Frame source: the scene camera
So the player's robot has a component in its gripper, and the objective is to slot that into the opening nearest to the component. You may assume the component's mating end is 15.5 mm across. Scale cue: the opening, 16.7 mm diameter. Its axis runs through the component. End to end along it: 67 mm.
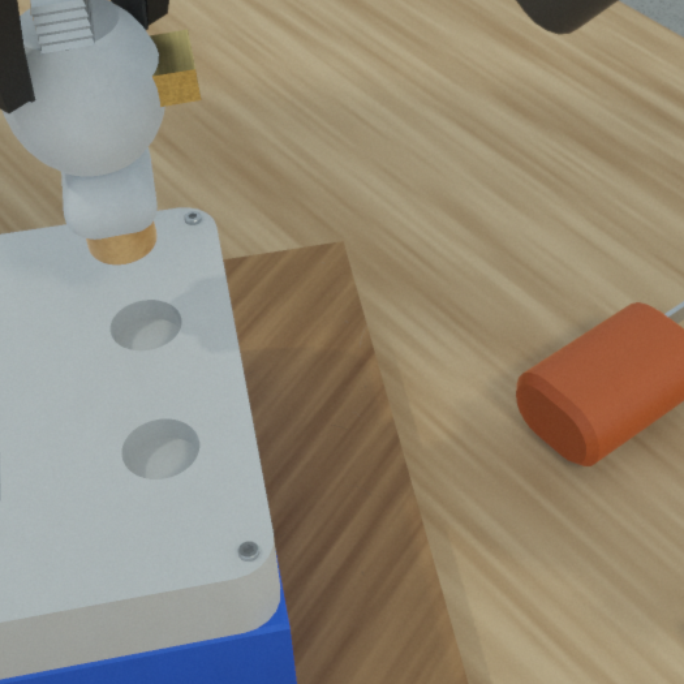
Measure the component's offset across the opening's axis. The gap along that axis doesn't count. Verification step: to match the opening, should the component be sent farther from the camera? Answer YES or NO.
NO
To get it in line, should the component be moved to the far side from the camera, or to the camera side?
To the camera side, 4.6 mm.
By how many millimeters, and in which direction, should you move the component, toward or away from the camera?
4.6 mm toward the camera
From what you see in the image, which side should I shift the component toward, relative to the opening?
The right
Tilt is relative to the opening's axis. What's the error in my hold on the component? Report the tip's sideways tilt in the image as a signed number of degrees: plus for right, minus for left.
2°
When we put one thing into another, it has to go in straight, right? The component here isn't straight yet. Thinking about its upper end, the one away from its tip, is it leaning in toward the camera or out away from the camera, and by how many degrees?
Out away from the camera, 2 degrees.
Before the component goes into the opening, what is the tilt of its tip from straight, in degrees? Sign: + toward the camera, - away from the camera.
+2°
